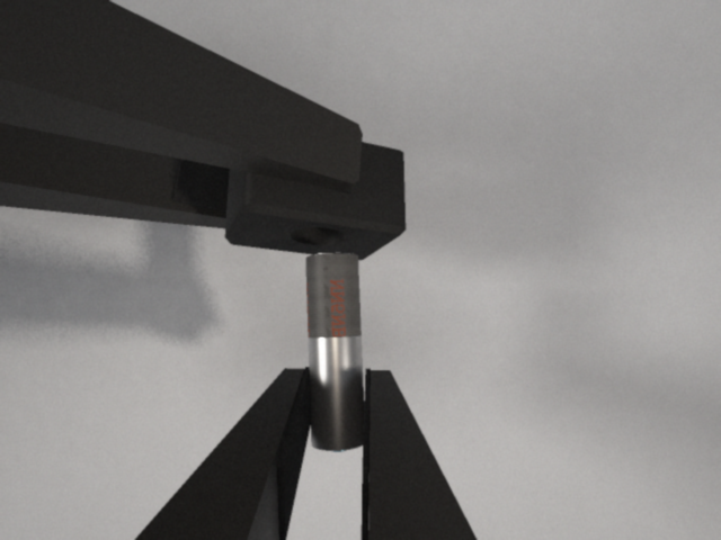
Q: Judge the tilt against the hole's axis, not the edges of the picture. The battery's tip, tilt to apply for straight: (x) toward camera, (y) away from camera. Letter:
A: y

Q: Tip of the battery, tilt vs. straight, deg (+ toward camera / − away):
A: 10°

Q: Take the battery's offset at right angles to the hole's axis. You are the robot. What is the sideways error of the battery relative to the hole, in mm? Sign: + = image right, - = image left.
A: +3.9 mm

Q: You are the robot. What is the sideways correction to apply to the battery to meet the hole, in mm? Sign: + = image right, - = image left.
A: -3.9 mm

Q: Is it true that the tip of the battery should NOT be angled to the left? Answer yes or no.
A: yes

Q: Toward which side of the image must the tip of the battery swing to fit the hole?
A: Right

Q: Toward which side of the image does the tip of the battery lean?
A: Left

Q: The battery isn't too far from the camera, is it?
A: No, it isn't.

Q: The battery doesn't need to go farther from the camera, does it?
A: Yes, it does.
